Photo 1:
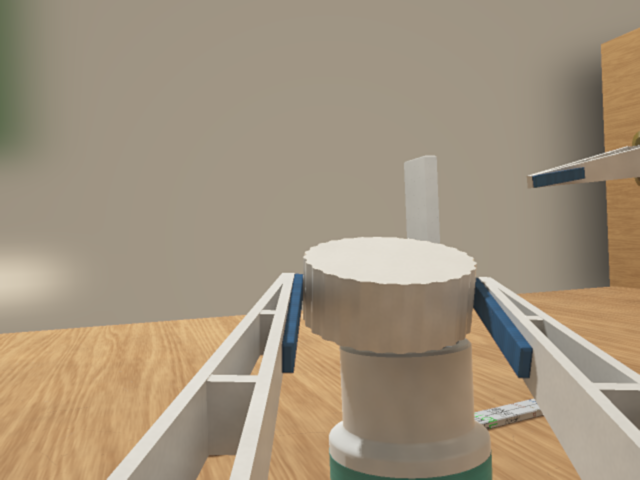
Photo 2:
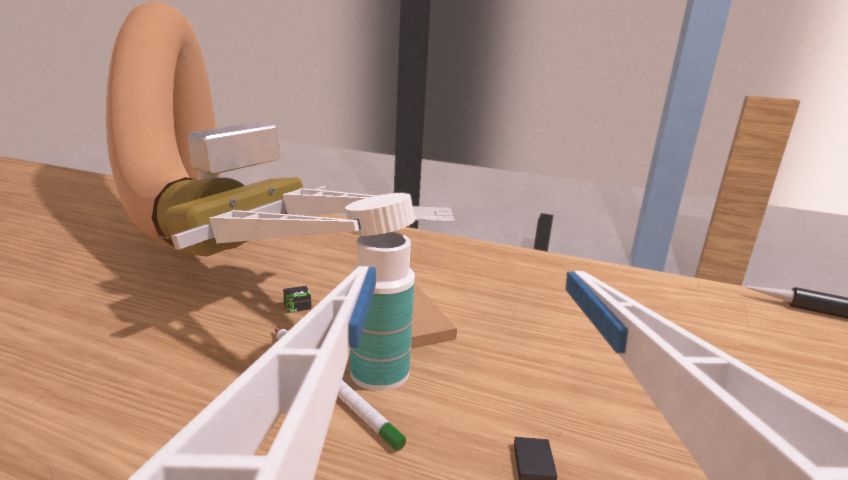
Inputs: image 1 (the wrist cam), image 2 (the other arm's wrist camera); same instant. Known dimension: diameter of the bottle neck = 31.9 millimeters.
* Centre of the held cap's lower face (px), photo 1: [386, 318]
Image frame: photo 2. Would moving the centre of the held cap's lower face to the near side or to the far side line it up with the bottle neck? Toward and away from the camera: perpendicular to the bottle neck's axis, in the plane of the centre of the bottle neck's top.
Near side
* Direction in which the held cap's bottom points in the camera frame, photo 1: [-0.02, 0.97, 0.24]
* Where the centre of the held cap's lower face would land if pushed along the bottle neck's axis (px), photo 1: [387, 346]
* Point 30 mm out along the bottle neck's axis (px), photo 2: [385, 191]
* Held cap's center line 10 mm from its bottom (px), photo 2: [379, 209]
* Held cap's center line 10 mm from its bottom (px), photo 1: [388, 278]
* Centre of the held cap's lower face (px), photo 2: [382, 225]
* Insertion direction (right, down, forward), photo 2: [-0.06, 0.93, 0.36]
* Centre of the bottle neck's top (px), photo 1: [404, 341]
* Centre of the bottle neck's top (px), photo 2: [383, 240]
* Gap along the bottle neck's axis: 6.5 mm
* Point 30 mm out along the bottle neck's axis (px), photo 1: [399, 218]
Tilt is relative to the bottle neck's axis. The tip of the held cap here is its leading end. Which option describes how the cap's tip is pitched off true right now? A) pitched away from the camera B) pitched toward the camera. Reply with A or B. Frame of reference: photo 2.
B
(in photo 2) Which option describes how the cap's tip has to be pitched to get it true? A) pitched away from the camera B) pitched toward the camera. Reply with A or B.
A
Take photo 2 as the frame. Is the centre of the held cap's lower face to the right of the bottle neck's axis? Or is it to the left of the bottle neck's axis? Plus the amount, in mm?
Left, 1.0 mm
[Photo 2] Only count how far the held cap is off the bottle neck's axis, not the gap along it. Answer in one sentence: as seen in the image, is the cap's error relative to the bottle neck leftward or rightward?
Its error is leftward.
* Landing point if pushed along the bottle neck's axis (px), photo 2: [382, 235]
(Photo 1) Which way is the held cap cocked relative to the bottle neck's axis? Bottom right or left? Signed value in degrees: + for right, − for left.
-5
